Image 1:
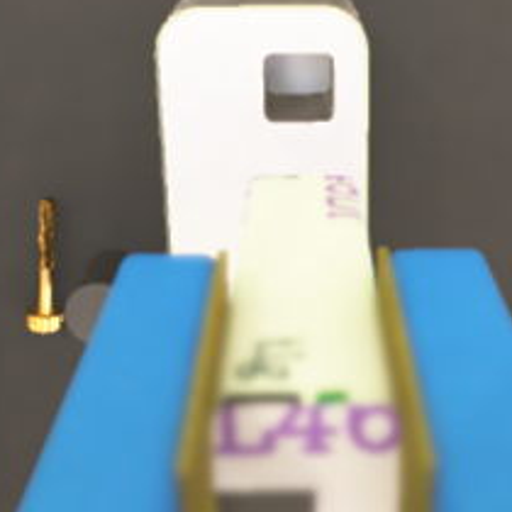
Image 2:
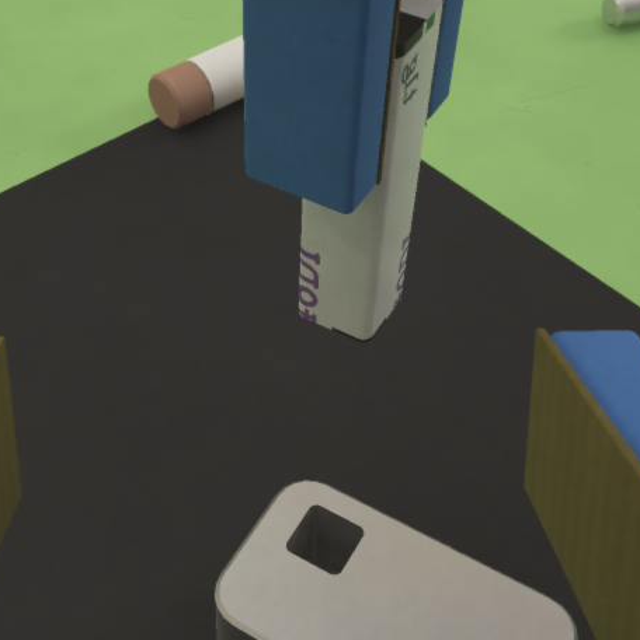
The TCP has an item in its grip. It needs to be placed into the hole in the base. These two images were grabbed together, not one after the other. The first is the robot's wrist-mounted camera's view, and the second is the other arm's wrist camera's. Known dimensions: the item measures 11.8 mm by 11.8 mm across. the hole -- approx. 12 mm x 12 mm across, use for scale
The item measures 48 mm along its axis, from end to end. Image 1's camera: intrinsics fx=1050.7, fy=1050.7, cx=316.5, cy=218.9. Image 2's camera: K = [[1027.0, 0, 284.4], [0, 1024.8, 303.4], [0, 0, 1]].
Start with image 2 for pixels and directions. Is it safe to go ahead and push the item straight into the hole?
Yes. It's lined up and straight, so slide it straight in.
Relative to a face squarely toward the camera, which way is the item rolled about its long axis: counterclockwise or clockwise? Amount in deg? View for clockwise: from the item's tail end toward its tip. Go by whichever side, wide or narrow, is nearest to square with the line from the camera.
clockwise, 24.3 deg
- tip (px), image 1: (302, 228)
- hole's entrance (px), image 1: (298, 87)
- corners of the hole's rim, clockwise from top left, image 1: (261, 52), (334, 51), (334, 122), (263, 123)
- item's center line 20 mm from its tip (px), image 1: (303, 304)
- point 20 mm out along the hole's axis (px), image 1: (299, 117)
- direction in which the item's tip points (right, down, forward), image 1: [-0.02, -0.33, 0.94]
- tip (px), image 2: (350, 303)
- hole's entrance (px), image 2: (325, 539)
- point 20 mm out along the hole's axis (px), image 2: (331, 481)
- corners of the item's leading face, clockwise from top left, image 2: (333, 264), (404, 293), (367, 345), (294, 313)
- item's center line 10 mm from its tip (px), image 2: (354, 254)
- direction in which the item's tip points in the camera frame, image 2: [-0.01, 0.68, 0.73]
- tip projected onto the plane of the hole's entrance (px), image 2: (325, 539)
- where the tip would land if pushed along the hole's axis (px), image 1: (298, 88)
